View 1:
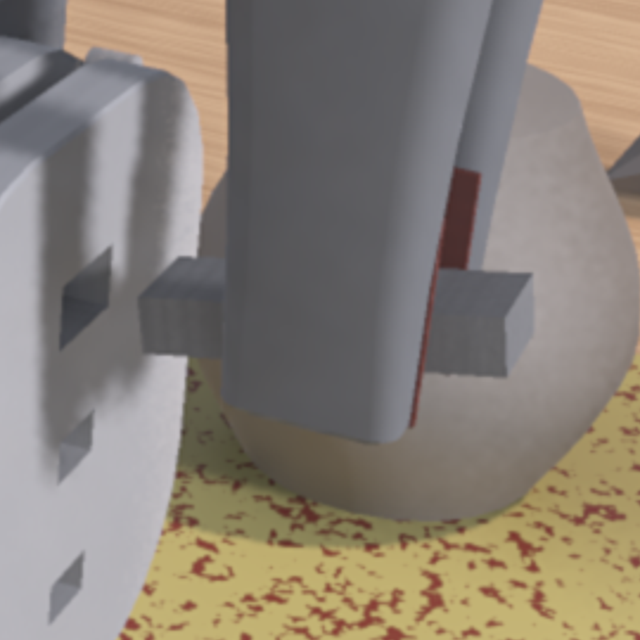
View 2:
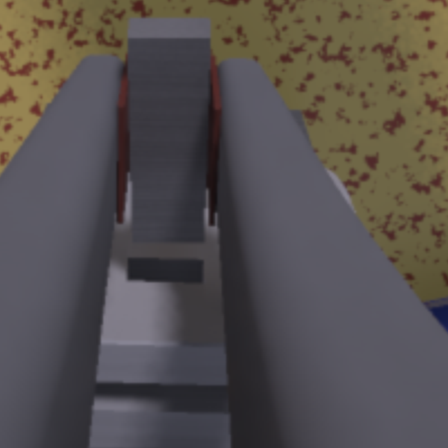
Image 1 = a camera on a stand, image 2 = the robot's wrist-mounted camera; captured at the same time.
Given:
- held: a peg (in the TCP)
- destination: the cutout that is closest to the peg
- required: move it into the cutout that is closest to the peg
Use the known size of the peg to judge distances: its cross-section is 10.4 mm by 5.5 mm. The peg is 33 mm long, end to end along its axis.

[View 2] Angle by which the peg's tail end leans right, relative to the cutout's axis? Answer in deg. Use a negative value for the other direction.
-1
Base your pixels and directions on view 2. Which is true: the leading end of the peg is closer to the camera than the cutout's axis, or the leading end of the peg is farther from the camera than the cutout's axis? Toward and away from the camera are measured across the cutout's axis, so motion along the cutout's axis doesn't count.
closer
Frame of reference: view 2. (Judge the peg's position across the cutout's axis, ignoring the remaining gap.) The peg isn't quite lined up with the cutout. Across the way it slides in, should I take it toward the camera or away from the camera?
away
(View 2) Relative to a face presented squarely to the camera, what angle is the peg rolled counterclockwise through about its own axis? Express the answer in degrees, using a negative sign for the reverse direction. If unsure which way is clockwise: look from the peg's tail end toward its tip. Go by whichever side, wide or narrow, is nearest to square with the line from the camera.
-1
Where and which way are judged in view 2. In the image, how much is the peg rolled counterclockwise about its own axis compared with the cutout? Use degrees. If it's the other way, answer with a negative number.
0
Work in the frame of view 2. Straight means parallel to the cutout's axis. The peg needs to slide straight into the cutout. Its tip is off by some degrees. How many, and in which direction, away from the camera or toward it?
10 degrees, away from the camera.
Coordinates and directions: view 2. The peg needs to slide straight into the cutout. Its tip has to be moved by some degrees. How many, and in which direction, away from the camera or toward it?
10 degrees, toward the camera.
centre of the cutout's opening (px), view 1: (86,297)
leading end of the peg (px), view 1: (160,304)
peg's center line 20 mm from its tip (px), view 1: (371,316)
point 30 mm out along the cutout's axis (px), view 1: (395,372)
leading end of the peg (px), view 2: (168,230)
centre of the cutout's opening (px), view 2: (165,270)
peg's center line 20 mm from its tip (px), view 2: (168,115)
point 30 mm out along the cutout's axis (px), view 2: (170,83)
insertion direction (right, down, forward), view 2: [-0.02, 0.93, 0.37]
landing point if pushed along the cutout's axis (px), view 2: (167,274)
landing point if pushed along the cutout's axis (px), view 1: (86,286)
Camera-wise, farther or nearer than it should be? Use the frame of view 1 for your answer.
Nearer
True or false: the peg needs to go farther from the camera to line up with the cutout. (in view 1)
True
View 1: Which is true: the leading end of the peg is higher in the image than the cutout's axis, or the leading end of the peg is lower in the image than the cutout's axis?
higher
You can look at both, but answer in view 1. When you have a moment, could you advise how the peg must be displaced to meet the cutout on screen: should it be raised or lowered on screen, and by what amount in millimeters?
Lowered, 1.0 mm
